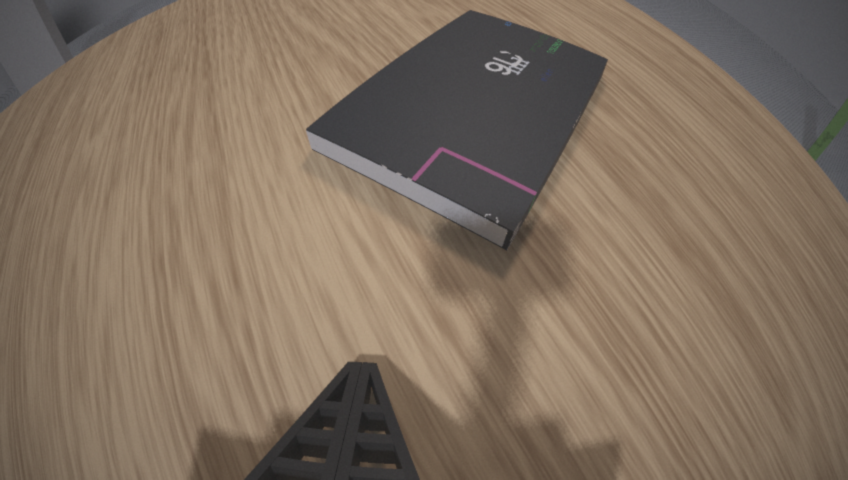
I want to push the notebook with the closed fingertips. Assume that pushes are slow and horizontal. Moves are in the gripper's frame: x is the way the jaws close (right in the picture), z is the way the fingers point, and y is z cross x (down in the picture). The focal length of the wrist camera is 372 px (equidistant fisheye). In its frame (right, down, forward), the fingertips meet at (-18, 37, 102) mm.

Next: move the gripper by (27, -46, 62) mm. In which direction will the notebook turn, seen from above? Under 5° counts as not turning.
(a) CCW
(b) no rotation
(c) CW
b
